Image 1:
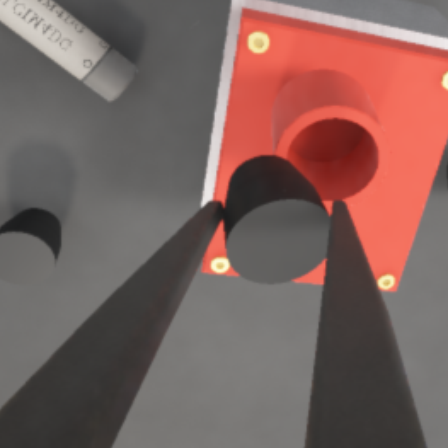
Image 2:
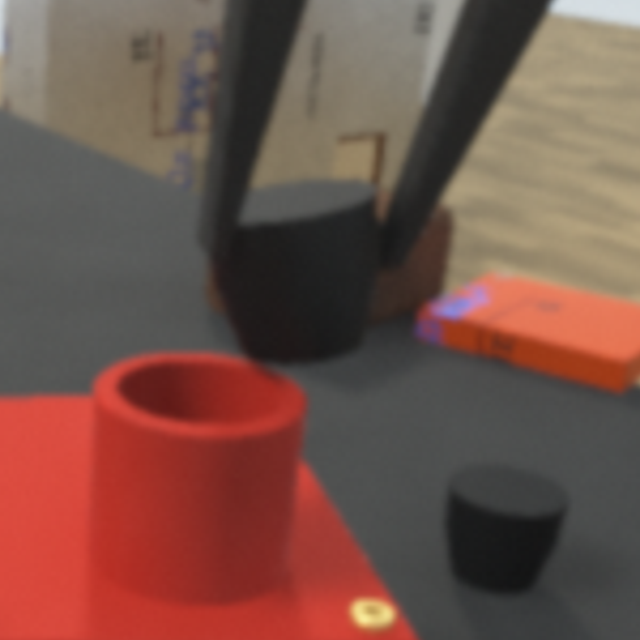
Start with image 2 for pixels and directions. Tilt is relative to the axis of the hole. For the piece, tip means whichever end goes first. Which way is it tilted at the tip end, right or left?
right

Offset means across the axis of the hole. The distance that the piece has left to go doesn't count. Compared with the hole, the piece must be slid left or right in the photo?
Left

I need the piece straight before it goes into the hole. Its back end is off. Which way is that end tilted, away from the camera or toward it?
Away from the camera.

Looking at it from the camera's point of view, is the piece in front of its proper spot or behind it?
behind
